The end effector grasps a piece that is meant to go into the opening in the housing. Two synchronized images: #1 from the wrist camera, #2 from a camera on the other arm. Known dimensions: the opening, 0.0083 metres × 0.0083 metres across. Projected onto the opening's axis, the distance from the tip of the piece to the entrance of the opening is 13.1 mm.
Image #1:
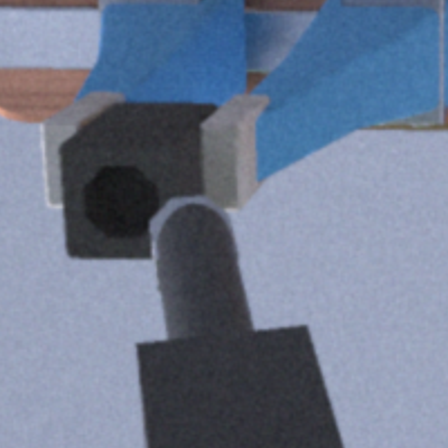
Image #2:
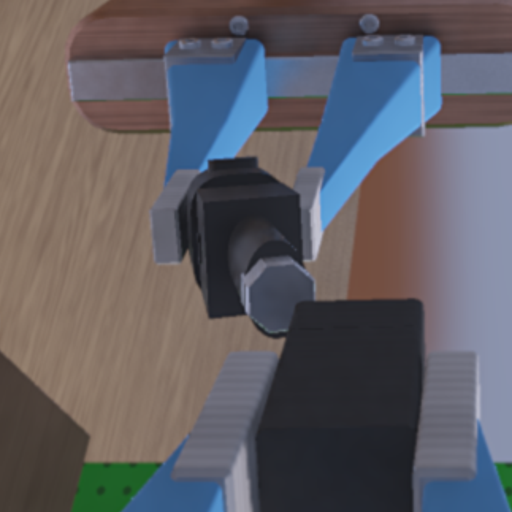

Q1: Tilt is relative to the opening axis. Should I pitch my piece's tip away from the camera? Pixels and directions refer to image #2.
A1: Yes.
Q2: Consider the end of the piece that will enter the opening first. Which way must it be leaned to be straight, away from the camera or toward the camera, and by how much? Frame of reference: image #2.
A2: Away from the camera, 18°
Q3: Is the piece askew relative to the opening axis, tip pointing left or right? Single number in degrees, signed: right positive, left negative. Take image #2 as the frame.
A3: 11
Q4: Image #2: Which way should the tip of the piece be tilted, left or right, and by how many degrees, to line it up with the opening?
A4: Left, 11 degrees
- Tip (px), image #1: [190, 229]
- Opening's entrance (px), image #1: [121, 202]
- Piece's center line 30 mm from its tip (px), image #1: [223, 399]
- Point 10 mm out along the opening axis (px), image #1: [98, 226]
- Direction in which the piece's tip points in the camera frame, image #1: [-0.24, -0.49, 0.83]
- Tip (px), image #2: [282, 297]
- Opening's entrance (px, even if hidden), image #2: [361, 356]
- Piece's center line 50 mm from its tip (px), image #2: [244, 240]
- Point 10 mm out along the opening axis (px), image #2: [368, 313]
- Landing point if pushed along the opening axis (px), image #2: [263, 353]
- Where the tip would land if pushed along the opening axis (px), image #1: [213, 198]
